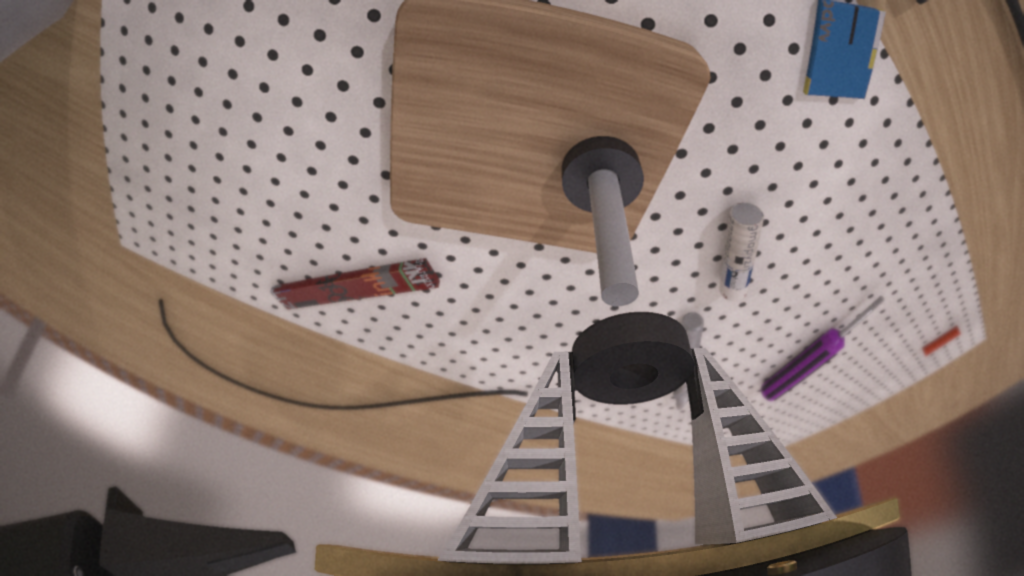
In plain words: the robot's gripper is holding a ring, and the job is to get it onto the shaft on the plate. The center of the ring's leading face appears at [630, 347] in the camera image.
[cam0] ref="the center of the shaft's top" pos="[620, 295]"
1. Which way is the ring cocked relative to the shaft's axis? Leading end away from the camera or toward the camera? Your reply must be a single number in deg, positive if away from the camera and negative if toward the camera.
3.2
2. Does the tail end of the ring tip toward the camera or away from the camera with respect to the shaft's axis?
toward
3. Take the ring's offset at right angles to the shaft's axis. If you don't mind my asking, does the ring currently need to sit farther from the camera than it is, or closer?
farther
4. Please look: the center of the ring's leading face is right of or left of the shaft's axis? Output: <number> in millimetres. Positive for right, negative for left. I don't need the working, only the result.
1
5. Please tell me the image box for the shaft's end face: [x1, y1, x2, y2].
[601, 283, 639, 306]
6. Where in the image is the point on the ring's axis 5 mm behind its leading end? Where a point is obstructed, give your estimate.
[632, 366]
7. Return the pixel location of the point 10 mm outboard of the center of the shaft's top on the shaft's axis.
[624, 328]
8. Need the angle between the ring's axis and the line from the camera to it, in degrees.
56.5°
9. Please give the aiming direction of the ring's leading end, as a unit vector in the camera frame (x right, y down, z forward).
[0.03, -0.73, 0.69]
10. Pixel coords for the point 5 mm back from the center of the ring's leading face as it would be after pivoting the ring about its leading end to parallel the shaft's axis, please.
[632, 367]
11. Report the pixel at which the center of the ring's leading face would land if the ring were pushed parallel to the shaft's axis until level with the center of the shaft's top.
[622, 289]
